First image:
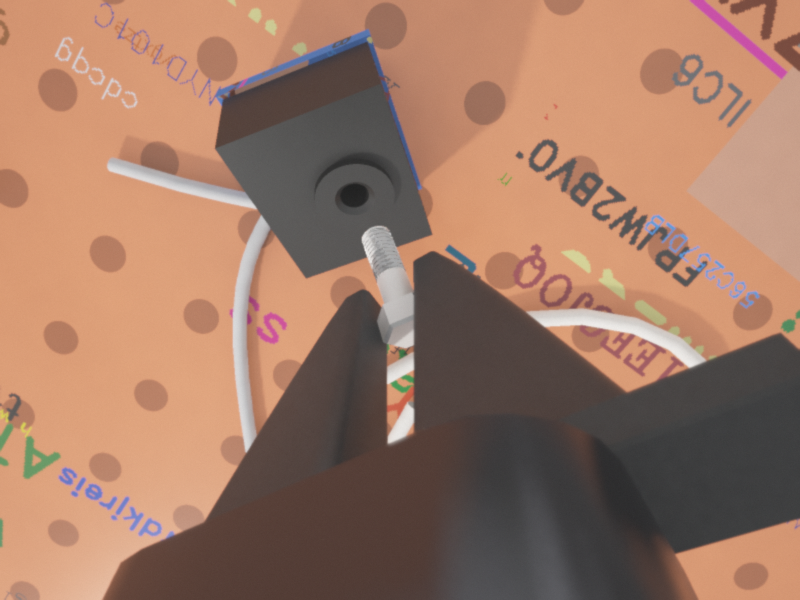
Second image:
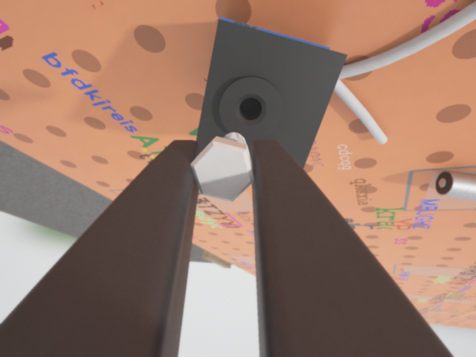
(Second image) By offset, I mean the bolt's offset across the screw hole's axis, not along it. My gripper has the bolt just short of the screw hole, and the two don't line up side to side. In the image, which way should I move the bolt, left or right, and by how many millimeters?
Right, 6.4 mm

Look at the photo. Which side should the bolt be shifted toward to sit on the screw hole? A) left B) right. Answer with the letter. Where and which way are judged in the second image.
B

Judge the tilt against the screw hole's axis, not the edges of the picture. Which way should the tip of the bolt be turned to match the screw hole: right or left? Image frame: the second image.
Left

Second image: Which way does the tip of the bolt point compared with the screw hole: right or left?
Right

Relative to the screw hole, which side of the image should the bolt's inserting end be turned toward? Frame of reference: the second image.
Left

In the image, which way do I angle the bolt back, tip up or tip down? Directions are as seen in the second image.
Tip up

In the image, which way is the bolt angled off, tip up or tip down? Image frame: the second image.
Tip down

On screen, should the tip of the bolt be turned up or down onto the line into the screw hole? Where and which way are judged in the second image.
up

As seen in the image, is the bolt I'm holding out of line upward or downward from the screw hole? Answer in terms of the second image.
downward

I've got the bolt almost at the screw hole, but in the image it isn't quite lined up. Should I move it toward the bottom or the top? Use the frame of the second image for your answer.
top
